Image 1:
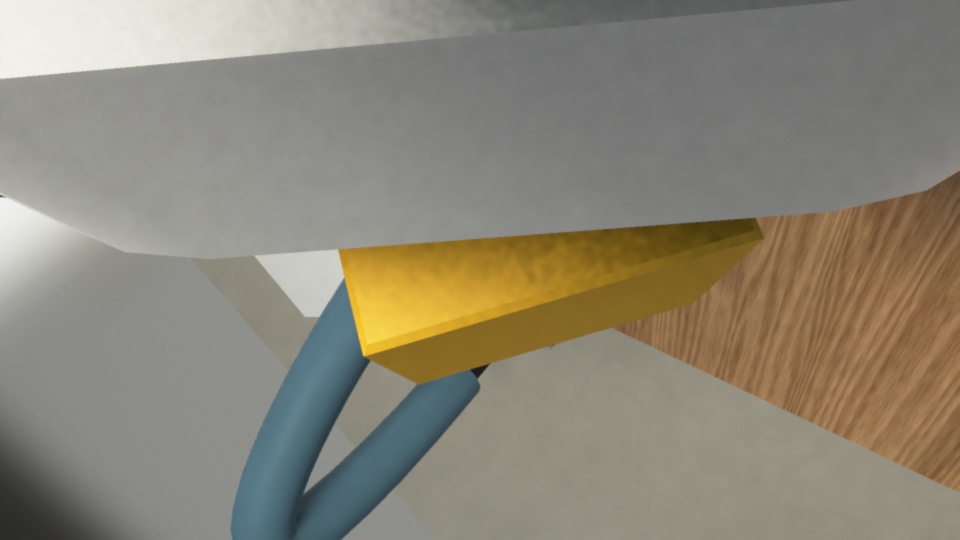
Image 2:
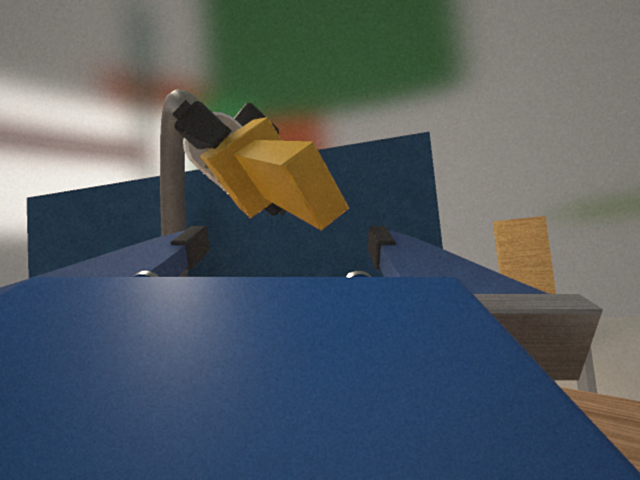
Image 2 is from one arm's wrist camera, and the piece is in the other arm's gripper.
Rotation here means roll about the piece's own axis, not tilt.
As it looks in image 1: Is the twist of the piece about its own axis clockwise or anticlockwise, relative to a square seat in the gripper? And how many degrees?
anticlockwise, 12°
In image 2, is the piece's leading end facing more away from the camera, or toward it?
toward
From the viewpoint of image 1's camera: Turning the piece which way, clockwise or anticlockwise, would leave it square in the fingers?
clockwise
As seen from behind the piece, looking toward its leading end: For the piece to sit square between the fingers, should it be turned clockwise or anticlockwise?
clockwise
